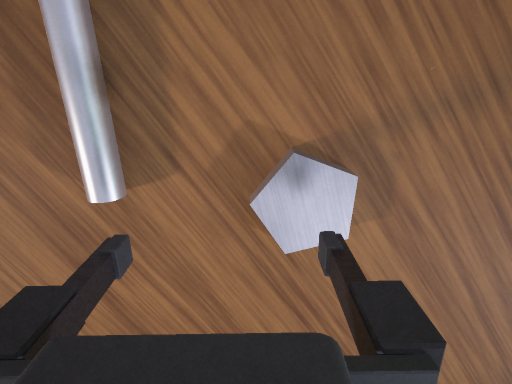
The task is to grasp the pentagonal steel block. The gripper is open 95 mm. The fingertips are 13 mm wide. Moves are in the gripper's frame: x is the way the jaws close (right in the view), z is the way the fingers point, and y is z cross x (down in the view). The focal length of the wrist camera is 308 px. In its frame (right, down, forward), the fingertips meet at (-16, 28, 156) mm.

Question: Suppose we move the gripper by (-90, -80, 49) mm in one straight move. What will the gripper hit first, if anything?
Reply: Nothing

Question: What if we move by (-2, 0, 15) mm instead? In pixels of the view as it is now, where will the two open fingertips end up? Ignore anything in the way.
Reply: (139, 234) and (310, 231)

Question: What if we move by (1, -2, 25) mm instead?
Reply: (149, 223) and (312, 220)
